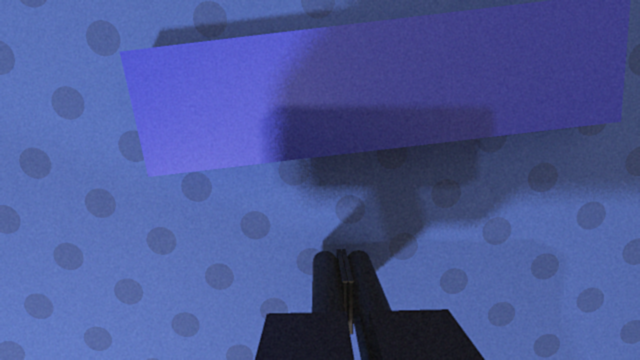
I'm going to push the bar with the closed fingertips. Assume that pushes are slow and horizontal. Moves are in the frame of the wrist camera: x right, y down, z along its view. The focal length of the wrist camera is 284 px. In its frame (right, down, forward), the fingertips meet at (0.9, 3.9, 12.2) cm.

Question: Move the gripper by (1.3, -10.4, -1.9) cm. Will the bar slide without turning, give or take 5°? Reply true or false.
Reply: false

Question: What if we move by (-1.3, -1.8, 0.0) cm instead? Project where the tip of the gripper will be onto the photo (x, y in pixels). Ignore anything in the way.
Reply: (310, 227)

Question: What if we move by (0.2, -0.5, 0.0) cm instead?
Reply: (345, 259)

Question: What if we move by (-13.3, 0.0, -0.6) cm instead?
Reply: (16, 274)
